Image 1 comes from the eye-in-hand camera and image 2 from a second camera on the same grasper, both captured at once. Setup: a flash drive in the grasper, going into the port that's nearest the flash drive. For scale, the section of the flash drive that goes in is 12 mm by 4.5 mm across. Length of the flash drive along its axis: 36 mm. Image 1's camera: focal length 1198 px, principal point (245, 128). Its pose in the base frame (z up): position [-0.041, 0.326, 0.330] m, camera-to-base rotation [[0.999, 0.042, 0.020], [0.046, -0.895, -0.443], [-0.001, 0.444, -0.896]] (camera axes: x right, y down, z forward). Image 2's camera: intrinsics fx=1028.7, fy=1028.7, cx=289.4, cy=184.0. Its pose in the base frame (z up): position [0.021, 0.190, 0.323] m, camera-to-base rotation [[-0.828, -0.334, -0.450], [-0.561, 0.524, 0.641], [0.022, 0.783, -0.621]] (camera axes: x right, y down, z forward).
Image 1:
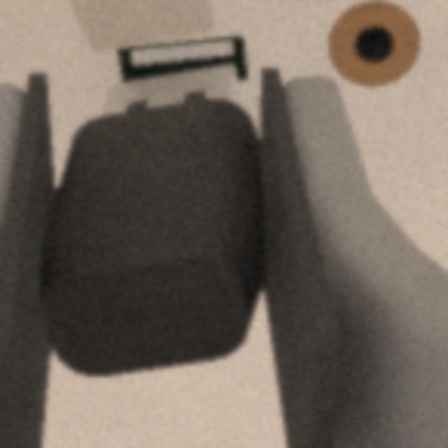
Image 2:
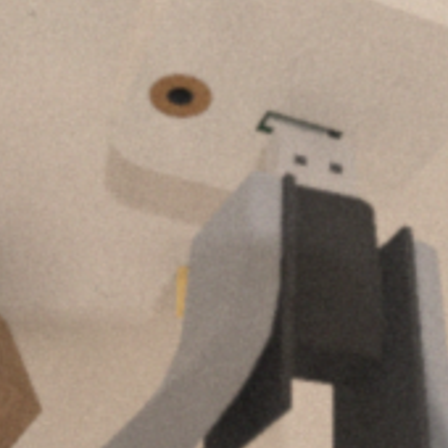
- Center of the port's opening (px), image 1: (183, 64)
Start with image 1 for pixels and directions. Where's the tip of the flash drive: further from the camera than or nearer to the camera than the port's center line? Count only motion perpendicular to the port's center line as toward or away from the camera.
Further
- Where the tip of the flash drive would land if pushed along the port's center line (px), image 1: (176, 81)
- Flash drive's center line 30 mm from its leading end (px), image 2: (320, 326)
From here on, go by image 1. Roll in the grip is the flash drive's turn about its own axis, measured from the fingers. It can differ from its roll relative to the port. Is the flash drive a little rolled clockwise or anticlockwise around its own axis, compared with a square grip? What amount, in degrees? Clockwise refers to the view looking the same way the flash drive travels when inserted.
Anticlockwise, 11°
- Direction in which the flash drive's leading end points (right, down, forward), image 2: [-0.03, -0.78, 0.62]
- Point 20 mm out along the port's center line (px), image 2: (303, 244)
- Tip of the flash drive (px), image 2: (310, 143)
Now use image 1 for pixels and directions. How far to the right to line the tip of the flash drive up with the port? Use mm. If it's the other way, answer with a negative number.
0
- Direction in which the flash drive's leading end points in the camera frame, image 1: [0.00, -0.45, 0.89]
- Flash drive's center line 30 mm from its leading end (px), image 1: (151, 273)
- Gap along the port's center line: 3 mm
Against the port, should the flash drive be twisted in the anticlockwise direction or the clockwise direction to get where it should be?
clockwise
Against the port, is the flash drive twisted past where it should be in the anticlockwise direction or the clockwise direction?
anticlockwise
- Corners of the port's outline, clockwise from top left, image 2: (267, 109), (344, 132), (329, 151), (254, 130)
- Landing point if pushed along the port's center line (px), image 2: (309, 125)
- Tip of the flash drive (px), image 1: (174, 95)
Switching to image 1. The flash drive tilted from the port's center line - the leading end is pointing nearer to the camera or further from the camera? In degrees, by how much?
0°
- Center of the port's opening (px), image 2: (299, 131)
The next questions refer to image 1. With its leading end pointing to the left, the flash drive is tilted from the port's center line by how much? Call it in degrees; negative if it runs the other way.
0
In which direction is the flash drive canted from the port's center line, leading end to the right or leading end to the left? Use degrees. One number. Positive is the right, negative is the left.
0
